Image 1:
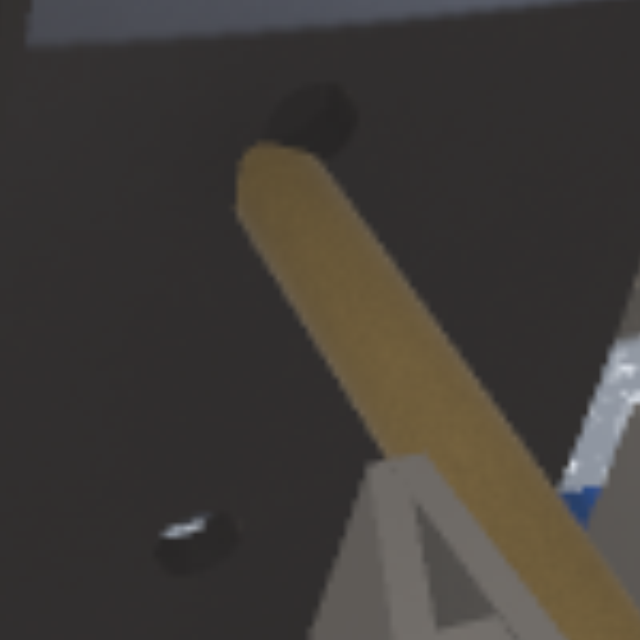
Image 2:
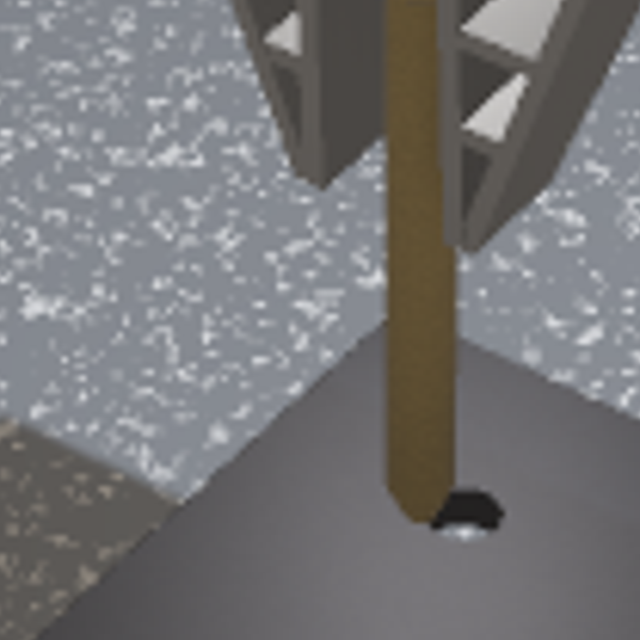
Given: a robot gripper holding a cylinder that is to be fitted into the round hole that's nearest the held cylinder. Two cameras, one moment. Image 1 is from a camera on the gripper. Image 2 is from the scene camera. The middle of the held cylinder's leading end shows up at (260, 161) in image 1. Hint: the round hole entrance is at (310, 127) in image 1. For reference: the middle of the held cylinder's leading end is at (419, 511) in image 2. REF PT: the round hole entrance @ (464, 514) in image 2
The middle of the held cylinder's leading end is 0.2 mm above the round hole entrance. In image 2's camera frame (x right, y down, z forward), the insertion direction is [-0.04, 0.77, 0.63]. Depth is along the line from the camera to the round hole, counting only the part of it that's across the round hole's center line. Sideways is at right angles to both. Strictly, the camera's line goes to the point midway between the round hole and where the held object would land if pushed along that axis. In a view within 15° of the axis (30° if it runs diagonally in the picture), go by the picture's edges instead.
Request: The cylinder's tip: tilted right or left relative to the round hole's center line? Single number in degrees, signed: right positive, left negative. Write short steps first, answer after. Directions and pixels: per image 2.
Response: Tip at (419, 511)
30 mm back along its center line: (421, 205)
If it were straight, that would be at (427, 208)
The difference has a component of 5.4 px left
At about 13.54 px/mm, that's 5.4 / 13.54 = 0.4 mm
Its rear end leans asin(0.4 / 30) = 1° that way, so its tip points right
=> +1

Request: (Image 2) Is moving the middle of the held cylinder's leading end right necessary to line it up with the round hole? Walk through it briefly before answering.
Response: Tip at (419, 511), round hole at (464, 514)
Gap along the axis ≈ 0.2 mm
Pushed straight in, it lands at (419, 513)
Its miss has a component of 44.9 px left
Scale that way ≈ 13.04 px/mm
Offset = 44.9 / 13.04 = 3.4 mm
=> Yes

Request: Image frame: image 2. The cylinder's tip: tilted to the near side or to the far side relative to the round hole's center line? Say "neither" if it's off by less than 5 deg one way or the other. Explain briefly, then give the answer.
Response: Tip at (419, 511)
30 mm back along its center line: (421, 205)
If it were straight, that would be at (427, 208)
The difference has a component of 2.2 px to the far side
At about 8.52 px/mm, that's 2.2 / 8.52 = 0.3 mm
Its rear end leans asin(0.3 / 30) = 1° that way, so its tip points to the near side
=> neither

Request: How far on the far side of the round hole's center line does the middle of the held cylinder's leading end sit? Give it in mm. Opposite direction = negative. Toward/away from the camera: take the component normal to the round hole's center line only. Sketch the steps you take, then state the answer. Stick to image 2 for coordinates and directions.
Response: Image 2: tip at (419, 511), round hole at (464, 514)
Image 1: tip at (260, 161), round hole at (310, 127)
Let g be the gap along the axis, d the offset away from image 2's camera, and s the offset to the right in image 2
s ≈ -3.4 mm
In image 2 it looks 0.1 mm out along the axis: 0.75 g + 0.66 d = 0.1
In image 1 it looks -0.2 mm out along the axis: 0.66 g - 0.74 d + 0.1 s = -0.2
Solving: g = 0.2 mm, d = 0.0 mm
=> 0.0
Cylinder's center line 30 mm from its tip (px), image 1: (487, 502)
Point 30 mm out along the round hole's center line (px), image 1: (559, 454)
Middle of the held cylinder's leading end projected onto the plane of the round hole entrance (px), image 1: (259, 160)
